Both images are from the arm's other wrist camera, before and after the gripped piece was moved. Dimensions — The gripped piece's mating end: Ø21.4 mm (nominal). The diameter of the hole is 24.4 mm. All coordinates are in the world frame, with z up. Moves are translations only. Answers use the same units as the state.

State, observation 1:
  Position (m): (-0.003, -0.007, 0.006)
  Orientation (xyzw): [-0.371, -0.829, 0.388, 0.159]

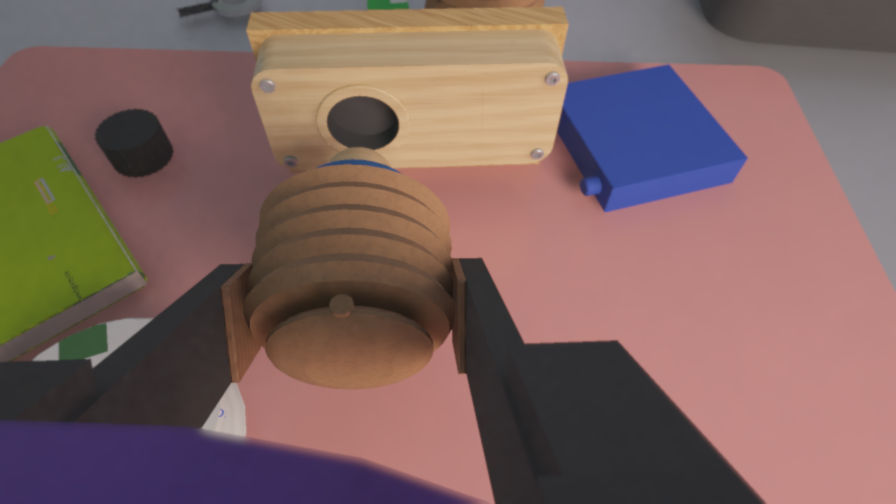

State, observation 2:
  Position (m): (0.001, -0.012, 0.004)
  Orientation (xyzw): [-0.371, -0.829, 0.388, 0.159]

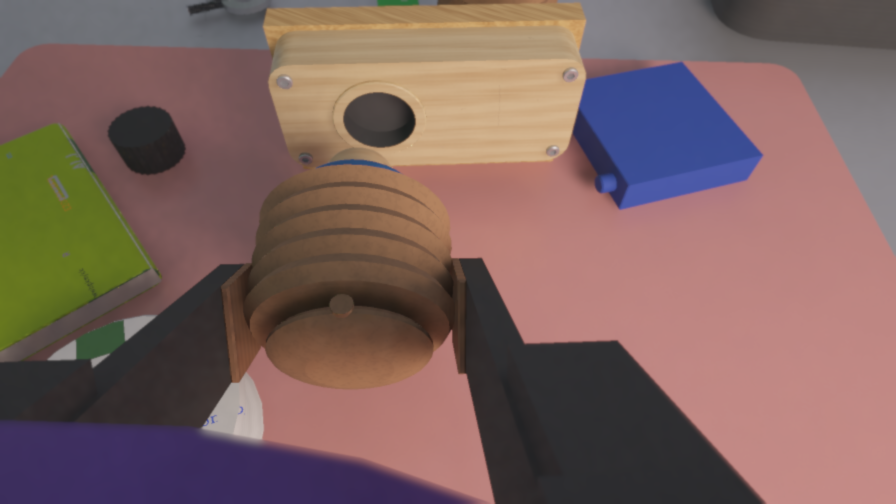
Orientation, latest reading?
[-0.371, -0.829, 0.388, 0.159]
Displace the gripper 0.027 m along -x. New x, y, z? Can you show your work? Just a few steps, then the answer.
Now at (0.001, -0.012, 0.004)
Move by (-0.027, 0.000, 0.000)
x: 0.001 - 0.027 = -0.026
y: -0.012 + 0.000 = -0.012
z: 0.004 + 0.000 = 0.004
=> (-0.026, -0.012, 0.004)
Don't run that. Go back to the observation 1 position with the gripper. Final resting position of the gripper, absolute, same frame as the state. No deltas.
(-0.003, -0.007, 0.006)
